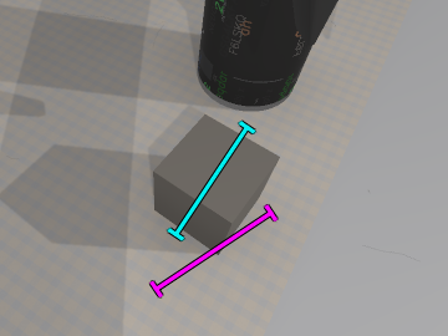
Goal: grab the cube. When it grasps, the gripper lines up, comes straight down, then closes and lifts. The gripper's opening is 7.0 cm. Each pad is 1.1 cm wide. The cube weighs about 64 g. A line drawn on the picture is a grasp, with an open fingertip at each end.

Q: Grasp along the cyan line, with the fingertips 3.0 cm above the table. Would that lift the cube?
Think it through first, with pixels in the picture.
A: Open fingertips: (175, 234) and (247, 127)
Way in: clear.
The fingers overlap it by 1.1 cm from their tips.
Width at the pads: 4.1 cm
Once gripped, the pads press on it about 5° from head-on.
Weight: about 64 g
Center of mass: (211, 185), 0.0 cm horizontally from the middle of where it's gripped
The pads can hold that.
Answer: Yes.
